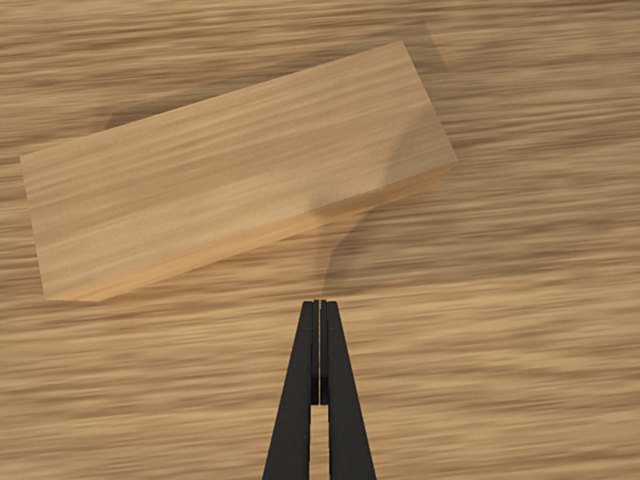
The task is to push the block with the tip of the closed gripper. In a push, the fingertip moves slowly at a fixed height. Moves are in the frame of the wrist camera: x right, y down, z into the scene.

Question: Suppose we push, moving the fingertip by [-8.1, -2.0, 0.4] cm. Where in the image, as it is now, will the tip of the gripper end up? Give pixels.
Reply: [103, 257]

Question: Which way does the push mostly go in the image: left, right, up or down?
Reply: left

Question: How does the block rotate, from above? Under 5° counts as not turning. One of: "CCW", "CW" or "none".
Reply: CW
